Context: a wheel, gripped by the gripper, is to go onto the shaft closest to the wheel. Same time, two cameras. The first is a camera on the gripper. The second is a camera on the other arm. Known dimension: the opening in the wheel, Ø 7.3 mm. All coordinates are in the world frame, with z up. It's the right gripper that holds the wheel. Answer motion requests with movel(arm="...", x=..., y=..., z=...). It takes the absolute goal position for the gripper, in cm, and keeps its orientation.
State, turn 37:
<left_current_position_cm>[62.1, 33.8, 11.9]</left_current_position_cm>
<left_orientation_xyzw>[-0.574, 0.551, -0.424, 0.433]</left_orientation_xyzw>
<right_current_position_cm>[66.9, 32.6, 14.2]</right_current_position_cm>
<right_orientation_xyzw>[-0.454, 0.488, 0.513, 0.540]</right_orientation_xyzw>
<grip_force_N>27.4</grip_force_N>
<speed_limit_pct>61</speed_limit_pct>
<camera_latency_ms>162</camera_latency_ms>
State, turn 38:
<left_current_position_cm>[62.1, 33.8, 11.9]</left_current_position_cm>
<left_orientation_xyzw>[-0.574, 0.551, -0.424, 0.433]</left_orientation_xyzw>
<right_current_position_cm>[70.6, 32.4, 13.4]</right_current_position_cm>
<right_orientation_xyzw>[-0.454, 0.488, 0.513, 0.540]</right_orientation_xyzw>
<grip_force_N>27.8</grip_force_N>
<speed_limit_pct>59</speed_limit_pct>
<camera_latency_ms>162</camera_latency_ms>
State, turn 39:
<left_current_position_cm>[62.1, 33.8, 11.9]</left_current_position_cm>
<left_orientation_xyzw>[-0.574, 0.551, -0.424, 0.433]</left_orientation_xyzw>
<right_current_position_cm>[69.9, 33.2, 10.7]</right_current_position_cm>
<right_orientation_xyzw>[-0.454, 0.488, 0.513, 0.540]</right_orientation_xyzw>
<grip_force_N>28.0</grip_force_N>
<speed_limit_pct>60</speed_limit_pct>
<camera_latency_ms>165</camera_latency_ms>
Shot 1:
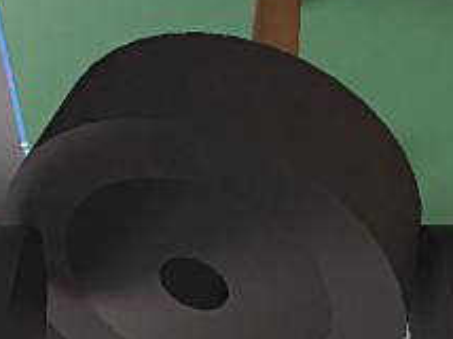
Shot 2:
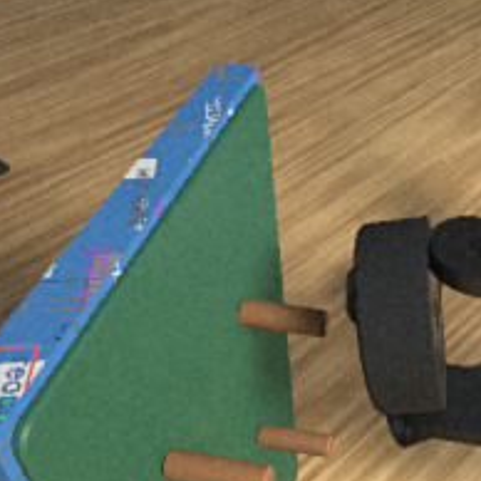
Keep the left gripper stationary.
movel(arm="left", x=62.1, y=33.8, z=11.9)
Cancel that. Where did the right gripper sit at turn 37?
[66.9, 32.6, 14.2]
